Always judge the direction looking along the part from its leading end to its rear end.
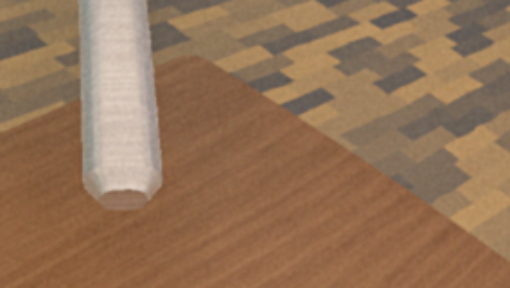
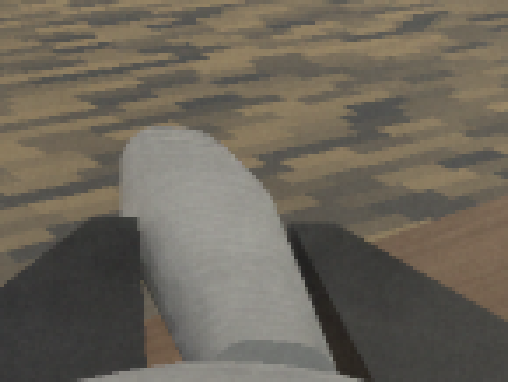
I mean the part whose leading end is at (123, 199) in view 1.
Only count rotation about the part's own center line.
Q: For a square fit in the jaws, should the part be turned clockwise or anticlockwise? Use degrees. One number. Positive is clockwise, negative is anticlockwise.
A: 5
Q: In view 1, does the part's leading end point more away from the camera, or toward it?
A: toward
